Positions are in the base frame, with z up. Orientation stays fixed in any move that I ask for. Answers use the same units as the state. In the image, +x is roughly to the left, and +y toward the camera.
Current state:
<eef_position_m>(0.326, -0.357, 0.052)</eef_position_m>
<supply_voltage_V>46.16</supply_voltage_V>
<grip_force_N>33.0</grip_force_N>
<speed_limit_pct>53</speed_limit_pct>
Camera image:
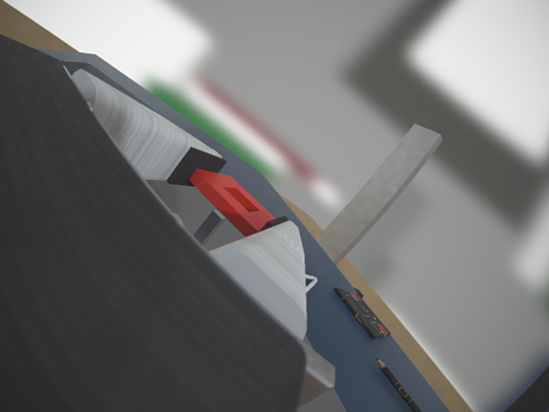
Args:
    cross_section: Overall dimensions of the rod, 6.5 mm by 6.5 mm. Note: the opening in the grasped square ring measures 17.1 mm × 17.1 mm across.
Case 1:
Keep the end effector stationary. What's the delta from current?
(0.000, 0.000, 0.000)
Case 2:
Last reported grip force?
33.0 N
